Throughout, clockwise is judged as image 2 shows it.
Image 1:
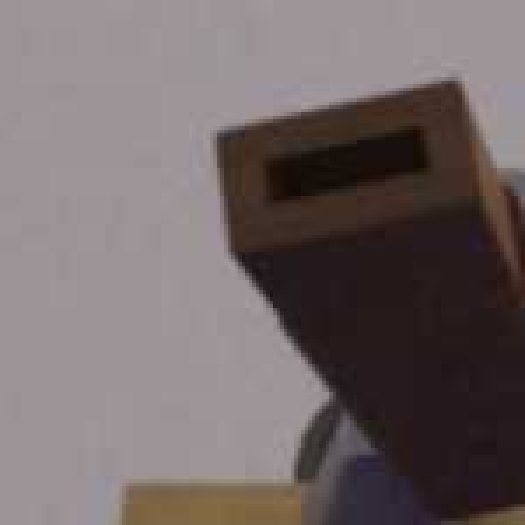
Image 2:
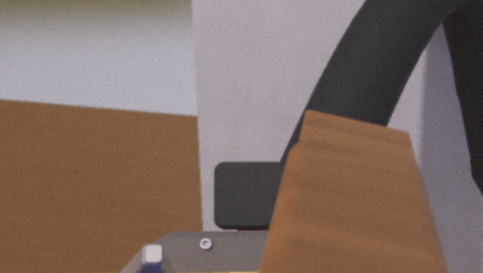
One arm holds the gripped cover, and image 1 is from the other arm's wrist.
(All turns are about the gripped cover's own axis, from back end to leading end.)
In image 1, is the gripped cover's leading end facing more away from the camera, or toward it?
Toward

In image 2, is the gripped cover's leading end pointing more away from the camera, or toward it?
Away

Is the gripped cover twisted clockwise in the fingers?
Yes
